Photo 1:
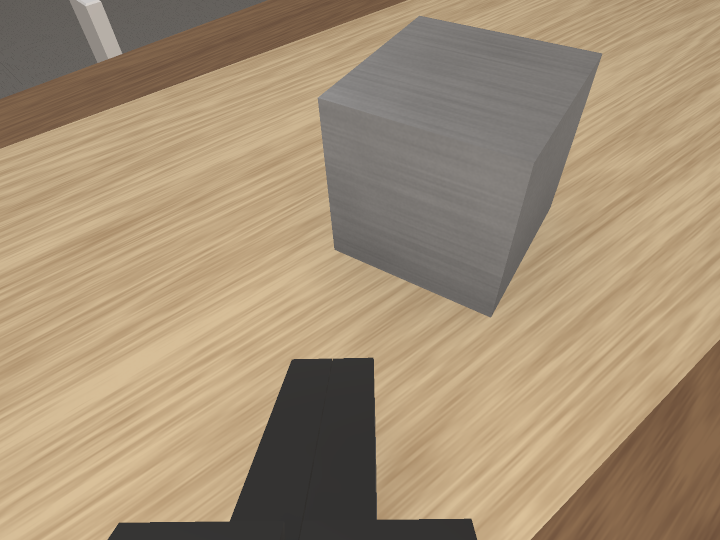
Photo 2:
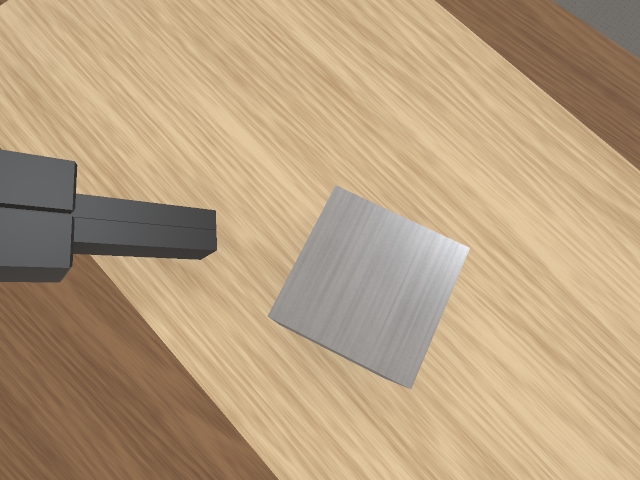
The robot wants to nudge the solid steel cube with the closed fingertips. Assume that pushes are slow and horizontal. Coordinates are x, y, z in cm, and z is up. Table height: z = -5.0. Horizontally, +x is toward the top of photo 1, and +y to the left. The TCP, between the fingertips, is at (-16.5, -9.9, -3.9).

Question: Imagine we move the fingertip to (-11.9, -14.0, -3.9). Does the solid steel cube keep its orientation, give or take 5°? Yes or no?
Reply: No
